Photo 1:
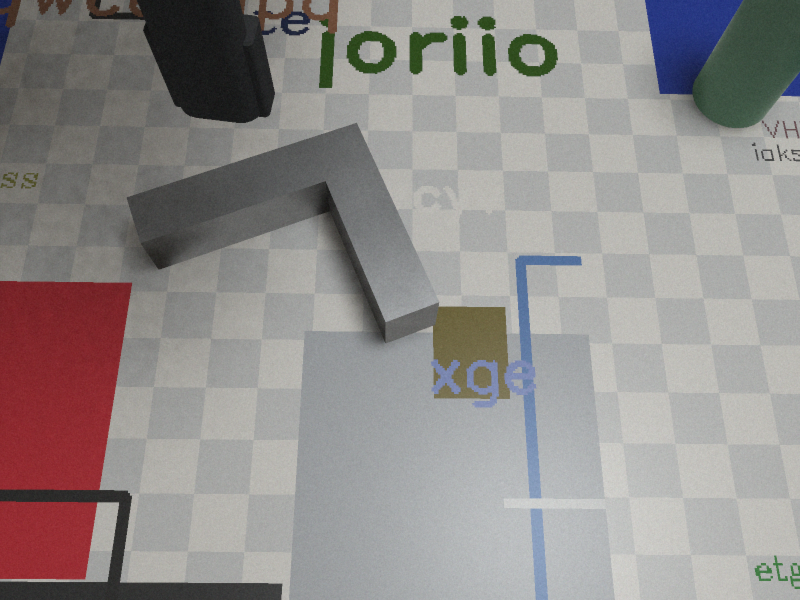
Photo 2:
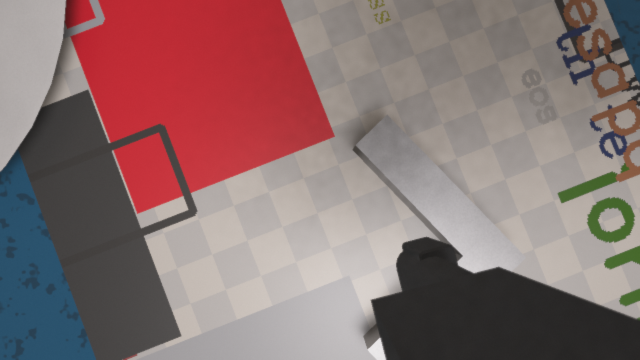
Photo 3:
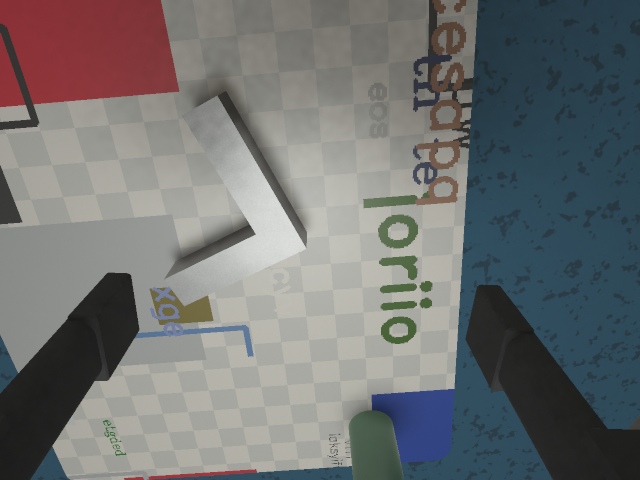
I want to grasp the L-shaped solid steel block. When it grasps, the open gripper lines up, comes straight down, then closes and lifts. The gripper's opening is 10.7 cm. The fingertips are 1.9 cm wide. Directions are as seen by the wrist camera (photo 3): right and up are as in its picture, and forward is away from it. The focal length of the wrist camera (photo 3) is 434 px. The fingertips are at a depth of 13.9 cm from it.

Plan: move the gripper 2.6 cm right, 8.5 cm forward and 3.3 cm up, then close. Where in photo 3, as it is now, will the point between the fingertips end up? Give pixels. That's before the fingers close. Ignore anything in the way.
[360, 217]

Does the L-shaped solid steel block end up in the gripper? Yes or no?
No
